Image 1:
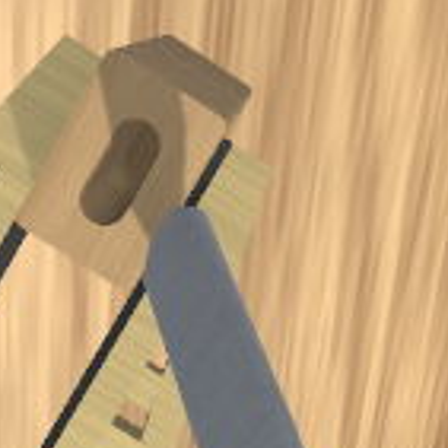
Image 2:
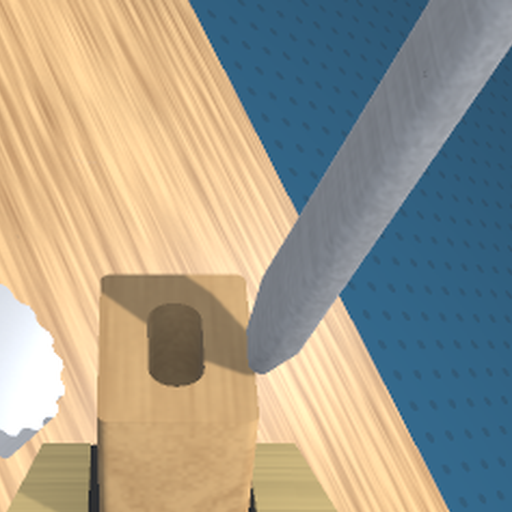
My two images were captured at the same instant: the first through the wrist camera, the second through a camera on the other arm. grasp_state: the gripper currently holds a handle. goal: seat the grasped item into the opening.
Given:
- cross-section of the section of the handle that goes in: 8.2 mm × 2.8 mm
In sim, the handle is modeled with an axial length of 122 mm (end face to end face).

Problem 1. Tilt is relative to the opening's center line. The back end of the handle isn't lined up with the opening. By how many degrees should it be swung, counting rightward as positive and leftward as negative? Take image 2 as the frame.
-20°
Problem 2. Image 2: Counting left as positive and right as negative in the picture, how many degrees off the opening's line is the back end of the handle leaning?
-20°
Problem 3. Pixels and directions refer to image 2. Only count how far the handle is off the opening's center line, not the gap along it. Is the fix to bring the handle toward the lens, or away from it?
Away from the lens, 1.2 mm.
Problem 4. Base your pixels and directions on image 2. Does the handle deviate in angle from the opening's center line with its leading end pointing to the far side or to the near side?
far side
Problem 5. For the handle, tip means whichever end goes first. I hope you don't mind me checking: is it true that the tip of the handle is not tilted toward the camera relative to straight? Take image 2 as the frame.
Yes
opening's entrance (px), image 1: (119, 172)
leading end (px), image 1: (168, 231)
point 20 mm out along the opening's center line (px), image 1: (89, 198)
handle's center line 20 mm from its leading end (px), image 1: (207, 335)
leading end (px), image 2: (257, 349)
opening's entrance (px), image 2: (175, 343)
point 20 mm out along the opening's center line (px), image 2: (184, 97)
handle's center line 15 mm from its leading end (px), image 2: (355, 197)
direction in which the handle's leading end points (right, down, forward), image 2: [-0.33, 0.53, 0.78]
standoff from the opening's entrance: 1.0 mm
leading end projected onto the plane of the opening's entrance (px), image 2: (256, 359)
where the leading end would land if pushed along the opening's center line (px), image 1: (169, 229)
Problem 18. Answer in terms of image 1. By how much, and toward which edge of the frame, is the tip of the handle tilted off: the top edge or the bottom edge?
16° toward the top edge
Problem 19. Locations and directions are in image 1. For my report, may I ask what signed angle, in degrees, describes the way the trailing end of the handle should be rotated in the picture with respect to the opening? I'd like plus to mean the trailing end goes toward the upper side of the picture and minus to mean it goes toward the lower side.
+16°
